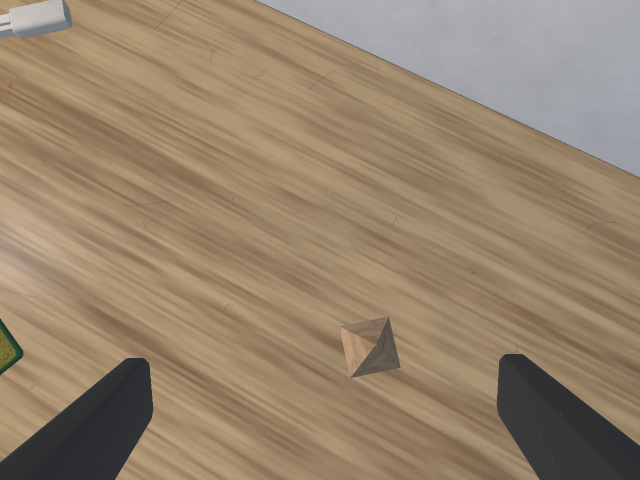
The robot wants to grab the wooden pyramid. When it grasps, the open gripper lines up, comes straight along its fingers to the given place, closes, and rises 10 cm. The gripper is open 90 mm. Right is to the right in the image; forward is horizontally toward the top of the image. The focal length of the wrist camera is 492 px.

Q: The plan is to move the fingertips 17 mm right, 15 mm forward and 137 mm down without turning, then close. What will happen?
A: It's held firmly, and lifts cleanly.

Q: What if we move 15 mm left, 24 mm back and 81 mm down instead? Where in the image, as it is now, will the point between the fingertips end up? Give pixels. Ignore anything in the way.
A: [288, 437]

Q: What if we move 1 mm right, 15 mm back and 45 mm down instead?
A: [326, 423]
